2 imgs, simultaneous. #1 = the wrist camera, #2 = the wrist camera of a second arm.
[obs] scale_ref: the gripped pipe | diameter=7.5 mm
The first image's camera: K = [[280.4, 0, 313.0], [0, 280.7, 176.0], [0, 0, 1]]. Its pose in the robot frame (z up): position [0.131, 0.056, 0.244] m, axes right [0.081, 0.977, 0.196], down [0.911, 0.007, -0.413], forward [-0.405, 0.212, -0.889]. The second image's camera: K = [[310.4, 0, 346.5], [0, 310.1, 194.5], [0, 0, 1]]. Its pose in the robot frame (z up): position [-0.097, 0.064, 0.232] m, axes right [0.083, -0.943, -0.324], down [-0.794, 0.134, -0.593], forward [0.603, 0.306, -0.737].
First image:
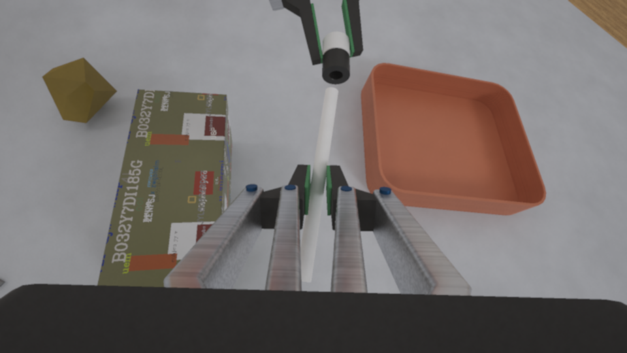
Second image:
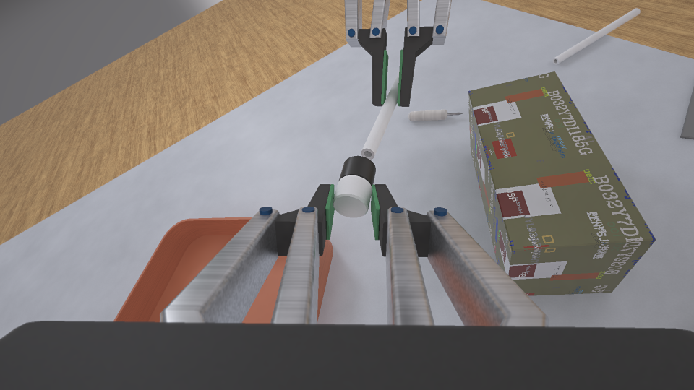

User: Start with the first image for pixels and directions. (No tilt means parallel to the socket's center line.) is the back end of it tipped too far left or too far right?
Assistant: left
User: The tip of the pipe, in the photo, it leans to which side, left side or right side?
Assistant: right
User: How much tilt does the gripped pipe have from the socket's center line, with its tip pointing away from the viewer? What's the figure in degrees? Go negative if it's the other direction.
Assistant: -1
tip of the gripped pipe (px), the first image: [331, 91]
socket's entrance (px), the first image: [336, 75]
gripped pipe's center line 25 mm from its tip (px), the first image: [326, 129]
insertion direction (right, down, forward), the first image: [0.03, -0.94, 0.33]
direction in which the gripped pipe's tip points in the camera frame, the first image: [0.15, -0.94, 0.30]
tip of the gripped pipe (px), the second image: [367, 154]
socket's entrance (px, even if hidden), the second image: [359, 168]
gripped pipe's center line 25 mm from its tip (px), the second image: [379, 127]
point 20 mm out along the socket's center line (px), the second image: [365, 143]
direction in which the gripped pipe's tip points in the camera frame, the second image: [-0.32, 0.70, -0.63]
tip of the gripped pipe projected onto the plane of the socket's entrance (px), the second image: [364, 168]
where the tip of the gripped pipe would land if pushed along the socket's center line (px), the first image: [331, 75]
